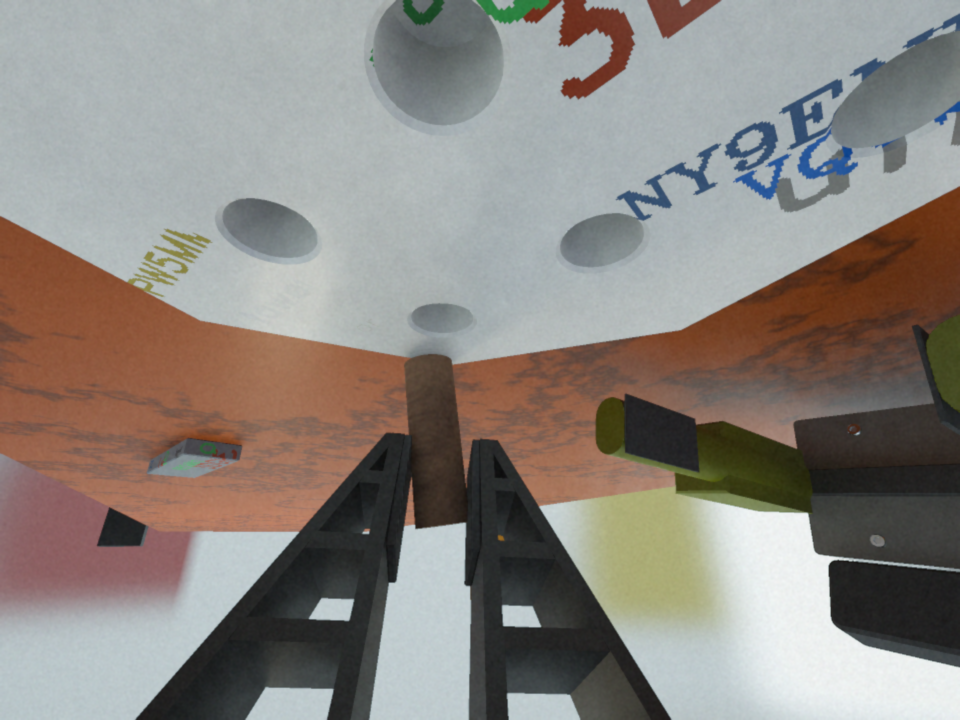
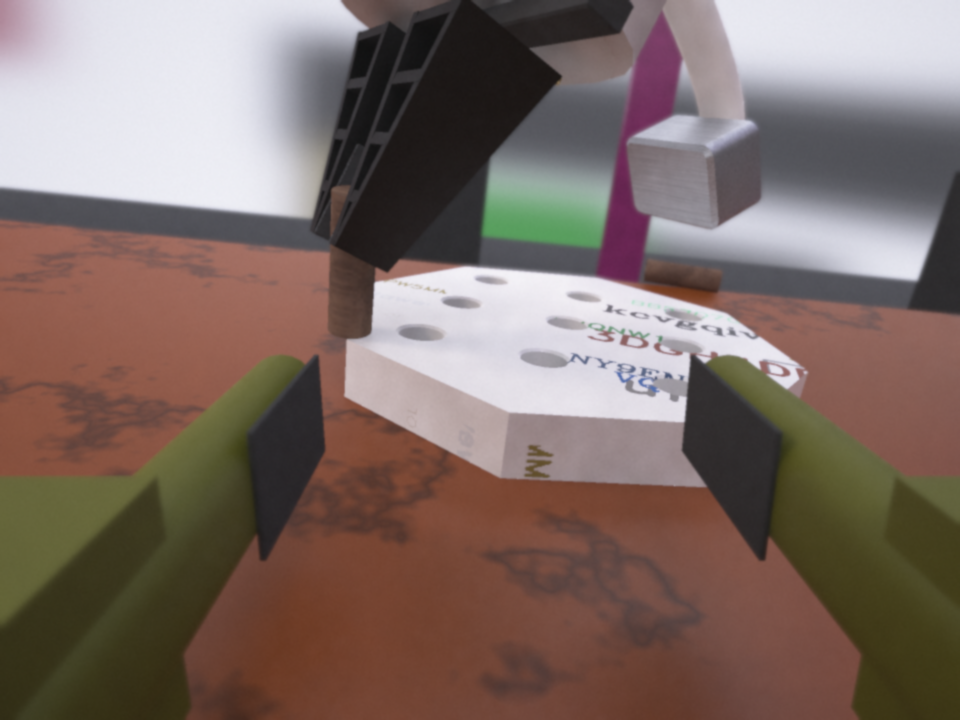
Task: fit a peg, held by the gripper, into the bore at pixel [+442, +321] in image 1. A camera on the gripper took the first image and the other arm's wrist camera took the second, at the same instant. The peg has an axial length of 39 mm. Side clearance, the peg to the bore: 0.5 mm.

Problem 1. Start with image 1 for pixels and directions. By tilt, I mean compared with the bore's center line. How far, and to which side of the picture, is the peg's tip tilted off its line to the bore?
7° to the left
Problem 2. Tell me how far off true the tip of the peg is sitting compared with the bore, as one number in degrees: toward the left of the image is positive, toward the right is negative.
7°
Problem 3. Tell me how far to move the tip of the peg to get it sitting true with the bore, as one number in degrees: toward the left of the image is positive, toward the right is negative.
-7°
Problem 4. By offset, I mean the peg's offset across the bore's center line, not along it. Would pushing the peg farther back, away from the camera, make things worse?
Yes
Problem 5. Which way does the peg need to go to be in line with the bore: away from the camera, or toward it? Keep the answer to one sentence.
It needs to go toward the camera.
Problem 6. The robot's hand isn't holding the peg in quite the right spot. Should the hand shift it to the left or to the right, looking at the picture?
It should shift it to the right.
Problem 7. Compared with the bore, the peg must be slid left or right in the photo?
Right
